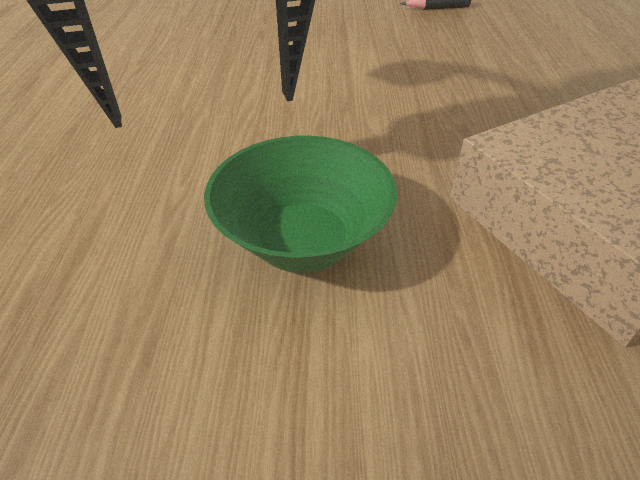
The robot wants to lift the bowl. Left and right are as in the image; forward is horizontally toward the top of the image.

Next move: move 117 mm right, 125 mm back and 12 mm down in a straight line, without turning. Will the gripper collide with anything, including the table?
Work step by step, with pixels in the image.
Path of the gripper's tip: [205, 108] to [398, 252]
Height above the table: 62 mm to 50 mm
Nothing is in the way.
Answer: No.
